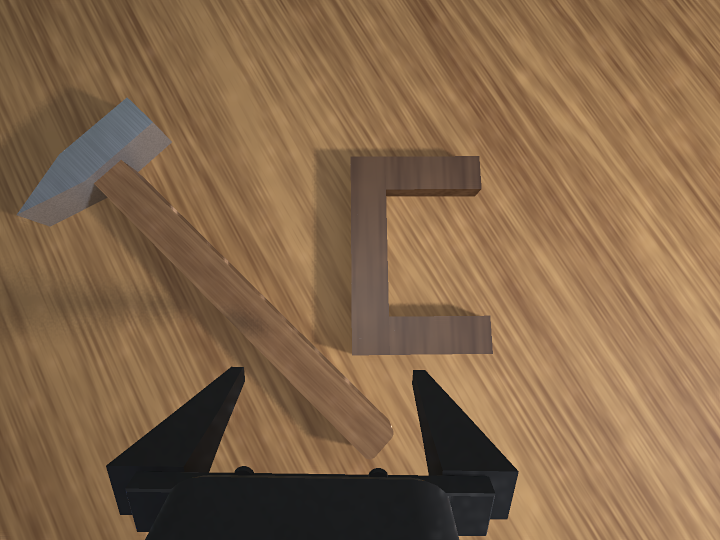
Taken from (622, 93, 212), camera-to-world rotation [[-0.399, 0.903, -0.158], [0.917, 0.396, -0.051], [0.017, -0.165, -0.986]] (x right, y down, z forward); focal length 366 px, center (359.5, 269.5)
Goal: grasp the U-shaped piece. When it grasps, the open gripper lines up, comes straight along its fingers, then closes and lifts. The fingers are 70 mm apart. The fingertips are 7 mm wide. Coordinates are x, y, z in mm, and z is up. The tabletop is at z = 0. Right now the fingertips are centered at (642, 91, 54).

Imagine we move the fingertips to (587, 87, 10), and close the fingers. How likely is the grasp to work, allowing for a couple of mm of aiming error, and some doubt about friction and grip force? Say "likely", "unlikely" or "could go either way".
likely

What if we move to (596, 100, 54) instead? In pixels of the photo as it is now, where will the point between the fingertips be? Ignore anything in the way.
(391, 283)

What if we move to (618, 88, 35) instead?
(346, 318)

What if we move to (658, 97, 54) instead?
(324, 418)

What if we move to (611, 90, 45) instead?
(355, 307)
